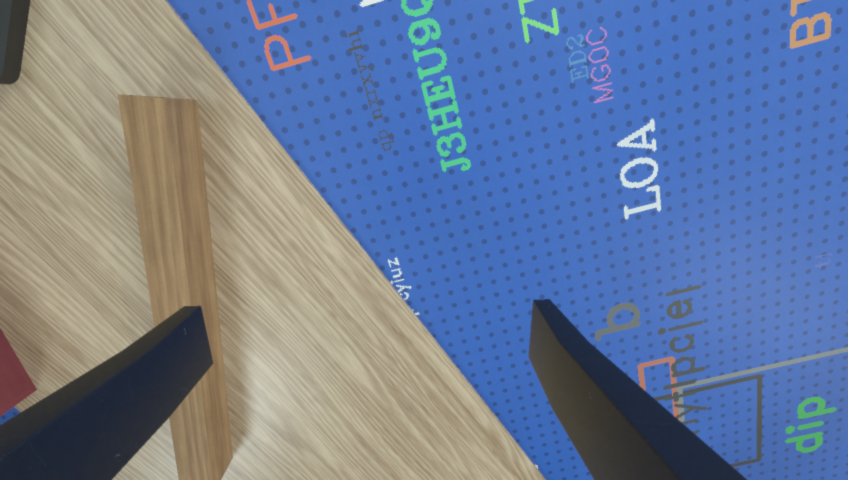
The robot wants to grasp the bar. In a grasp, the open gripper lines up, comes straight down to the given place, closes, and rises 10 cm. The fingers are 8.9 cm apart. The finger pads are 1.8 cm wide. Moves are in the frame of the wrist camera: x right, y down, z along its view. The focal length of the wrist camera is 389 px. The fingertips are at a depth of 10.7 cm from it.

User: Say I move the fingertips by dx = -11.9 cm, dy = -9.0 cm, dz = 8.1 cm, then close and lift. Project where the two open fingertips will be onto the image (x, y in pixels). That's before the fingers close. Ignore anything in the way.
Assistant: (54, 107) and (240, 104)

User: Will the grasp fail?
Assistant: No.

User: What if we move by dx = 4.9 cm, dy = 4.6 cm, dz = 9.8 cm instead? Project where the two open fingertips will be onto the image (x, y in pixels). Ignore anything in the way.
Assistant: (404, 376) and (572, 373)

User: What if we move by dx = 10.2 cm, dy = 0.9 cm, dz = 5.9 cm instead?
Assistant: (524, 322) and (730, 318)
